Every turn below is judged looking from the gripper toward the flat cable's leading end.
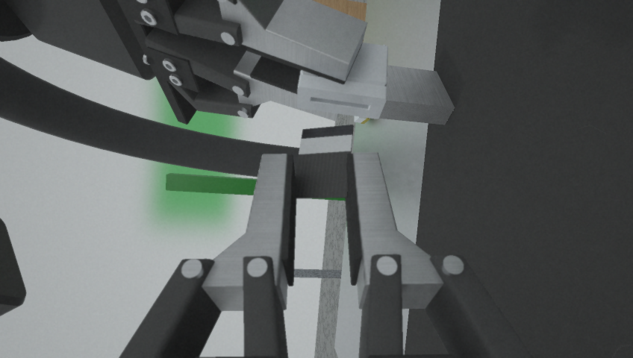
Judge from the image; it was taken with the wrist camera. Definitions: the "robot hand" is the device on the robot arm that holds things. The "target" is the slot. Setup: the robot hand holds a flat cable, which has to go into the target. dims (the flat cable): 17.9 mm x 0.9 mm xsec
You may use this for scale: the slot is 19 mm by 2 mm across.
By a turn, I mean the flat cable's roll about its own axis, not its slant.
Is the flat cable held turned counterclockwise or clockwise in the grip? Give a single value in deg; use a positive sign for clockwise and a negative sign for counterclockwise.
-18.0
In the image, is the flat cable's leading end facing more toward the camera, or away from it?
away
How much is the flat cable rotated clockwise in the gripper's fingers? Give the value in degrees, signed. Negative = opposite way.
-18.0
